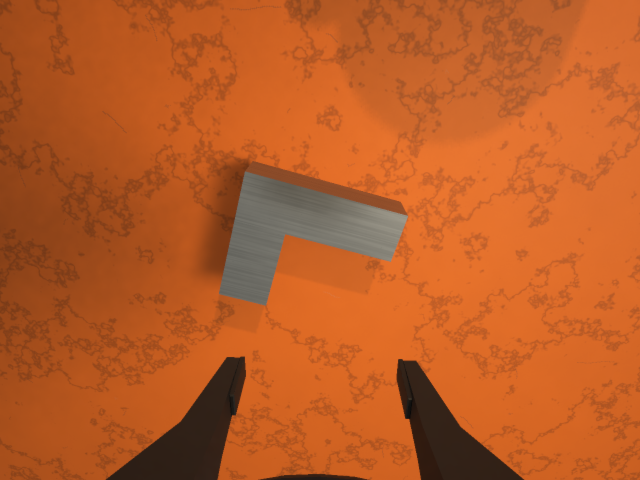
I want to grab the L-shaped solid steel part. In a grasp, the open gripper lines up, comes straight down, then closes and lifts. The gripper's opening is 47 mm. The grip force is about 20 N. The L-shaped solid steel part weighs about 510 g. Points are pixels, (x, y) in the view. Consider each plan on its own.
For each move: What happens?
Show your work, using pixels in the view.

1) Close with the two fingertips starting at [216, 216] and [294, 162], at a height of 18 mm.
Way in: clear.
The fingers overlap it by 5 mm from their tips.
They meet a corner or a slope.
That's too steep for friction to hold.
Answer: It slips out as the fingers close.

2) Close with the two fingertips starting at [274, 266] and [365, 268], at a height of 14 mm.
Way in: a finger hits the L-shaped solid steel part at [270, 279].
Answer: A finger hits the L-shaped solid steel part on the way in.

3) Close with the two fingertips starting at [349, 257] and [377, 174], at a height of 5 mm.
Way in: clear.
The fingers overlap it by 17 mm from their tips.
Width at the pads: 24 mm
Once gripped, the pads press on it head-on.
Weight: about 510 g
Center of mass: [297, 226], 34 mm horizontally from the middle of where it's gripped
The pads can hold that.
Answer: It's held firmly, and lifts cleanly.
